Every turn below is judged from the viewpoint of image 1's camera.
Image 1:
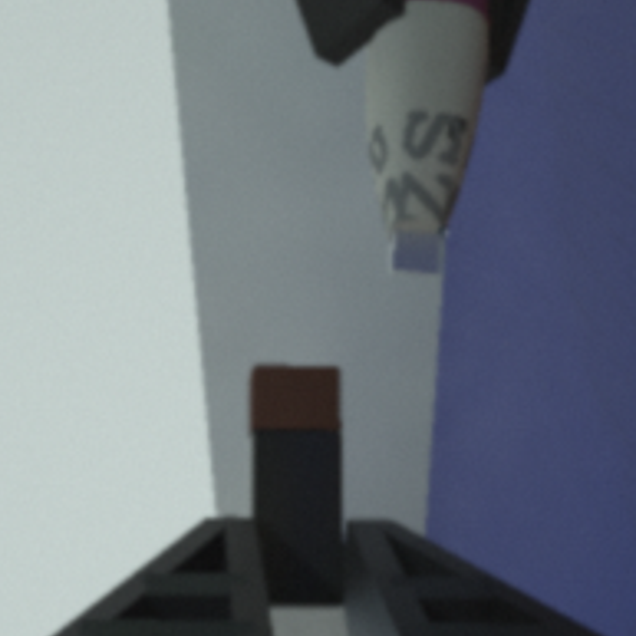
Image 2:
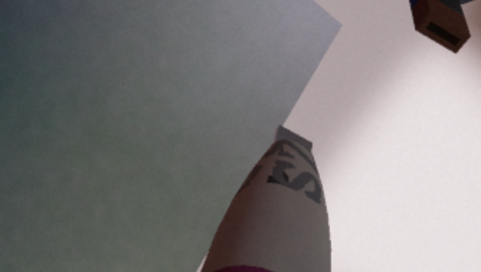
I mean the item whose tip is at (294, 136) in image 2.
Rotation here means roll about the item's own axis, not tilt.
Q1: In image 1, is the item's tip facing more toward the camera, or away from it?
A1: toward
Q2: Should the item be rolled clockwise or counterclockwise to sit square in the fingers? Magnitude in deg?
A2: clockwise, 32°
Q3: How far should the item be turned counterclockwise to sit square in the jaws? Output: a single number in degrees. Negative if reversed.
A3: -32
